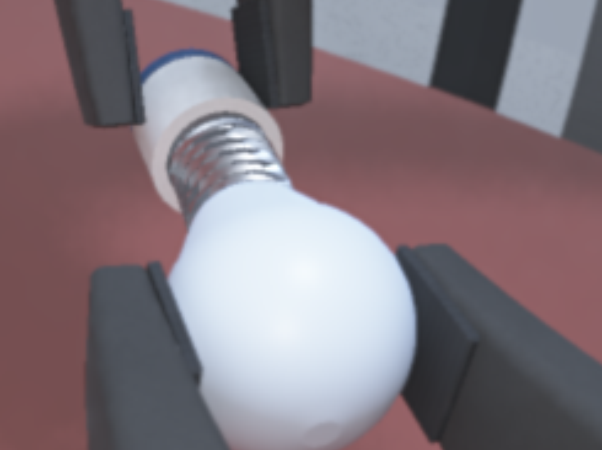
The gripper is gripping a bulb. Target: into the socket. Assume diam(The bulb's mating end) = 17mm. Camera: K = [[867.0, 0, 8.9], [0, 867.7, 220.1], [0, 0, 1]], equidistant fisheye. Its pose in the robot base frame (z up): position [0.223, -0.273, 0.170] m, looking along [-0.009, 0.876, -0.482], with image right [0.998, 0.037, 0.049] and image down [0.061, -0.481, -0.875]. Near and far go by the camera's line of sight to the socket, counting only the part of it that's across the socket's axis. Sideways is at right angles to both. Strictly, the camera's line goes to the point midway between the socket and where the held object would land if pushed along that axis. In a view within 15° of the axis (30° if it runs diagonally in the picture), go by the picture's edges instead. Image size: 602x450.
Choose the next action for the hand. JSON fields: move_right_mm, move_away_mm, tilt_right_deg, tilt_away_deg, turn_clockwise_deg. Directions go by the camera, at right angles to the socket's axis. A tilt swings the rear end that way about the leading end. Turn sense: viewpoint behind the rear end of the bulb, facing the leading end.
{"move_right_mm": -0.3, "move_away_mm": 7.1, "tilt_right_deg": 5, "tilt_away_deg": -4, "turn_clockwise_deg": 0}
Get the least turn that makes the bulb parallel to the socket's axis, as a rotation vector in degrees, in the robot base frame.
[-6, -1, 2]
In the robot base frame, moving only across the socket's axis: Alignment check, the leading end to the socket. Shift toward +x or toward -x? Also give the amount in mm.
3.9 mm +x
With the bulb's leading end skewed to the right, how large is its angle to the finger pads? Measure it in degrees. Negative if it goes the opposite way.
3
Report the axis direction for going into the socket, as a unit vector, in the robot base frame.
[-0.11, 0.99, 0.06]
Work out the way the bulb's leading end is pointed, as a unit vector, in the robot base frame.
[-0.08, 0.98, 0.17]
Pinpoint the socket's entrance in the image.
(218, 160)
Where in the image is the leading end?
(220, 160)
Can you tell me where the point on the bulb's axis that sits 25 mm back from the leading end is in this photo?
(262, 267)
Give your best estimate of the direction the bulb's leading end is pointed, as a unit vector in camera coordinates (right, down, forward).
[-0.04, -0.63, 0.78]
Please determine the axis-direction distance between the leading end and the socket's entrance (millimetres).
11.1
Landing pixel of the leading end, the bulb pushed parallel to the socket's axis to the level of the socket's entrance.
(202, 128)
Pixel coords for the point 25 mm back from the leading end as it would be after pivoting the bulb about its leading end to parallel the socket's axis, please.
(272, 250)
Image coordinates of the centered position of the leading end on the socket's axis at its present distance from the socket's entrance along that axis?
(237, 193)
